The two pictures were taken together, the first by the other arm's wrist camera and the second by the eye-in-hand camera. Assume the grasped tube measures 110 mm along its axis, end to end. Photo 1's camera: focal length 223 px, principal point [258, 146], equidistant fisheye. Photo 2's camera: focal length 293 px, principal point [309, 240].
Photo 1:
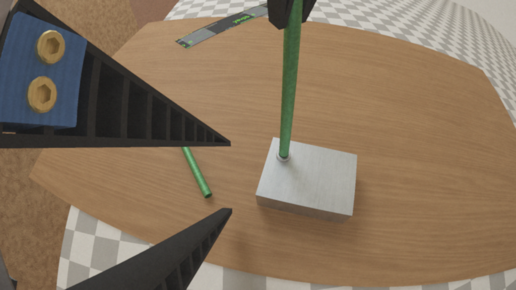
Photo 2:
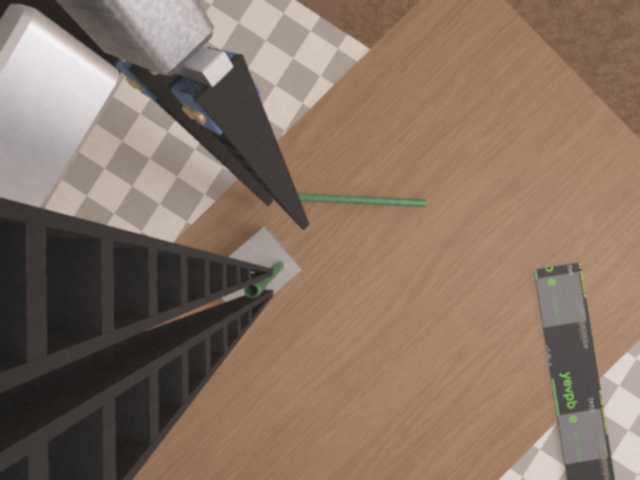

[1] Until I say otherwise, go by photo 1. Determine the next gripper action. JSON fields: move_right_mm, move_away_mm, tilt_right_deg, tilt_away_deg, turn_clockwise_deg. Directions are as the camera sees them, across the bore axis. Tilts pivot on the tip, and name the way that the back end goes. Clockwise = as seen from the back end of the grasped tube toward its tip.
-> {"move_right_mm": -0.1, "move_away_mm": 0.1, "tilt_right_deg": 0, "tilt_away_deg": 0, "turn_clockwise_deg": 0}

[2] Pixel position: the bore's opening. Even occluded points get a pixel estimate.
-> [283, 153]

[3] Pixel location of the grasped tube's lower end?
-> [283, 152]

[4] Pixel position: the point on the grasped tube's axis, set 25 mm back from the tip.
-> [285, 129]

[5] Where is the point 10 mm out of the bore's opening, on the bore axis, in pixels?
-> [284, 145]

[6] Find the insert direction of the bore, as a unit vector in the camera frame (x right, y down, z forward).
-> [0.05, 0.55, 0.83]

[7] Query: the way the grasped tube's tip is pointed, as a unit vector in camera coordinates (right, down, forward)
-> [0.05, 0.55, 0.83]

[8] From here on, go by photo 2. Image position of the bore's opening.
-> [279, 265]

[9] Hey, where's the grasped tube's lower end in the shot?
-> [279, 266]

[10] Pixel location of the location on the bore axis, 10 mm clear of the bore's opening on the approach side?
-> [278, 267]

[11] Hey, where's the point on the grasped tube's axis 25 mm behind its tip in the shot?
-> [275, 269]

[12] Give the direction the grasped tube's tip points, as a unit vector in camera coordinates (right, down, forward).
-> [-0.01, 0.00, 1.00]

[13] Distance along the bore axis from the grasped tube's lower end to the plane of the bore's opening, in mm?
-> 1.5 mm

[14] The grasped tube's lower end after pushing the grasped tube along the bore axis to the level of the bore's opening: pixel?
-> [279, 265]

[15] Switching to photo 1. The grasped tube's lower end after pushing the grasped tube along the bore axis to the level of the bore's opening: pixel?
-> [283, 153]

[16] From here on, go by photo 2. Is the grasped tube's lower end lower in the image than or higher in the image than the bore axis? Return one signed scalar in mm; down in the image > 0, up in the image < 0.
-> 0.0
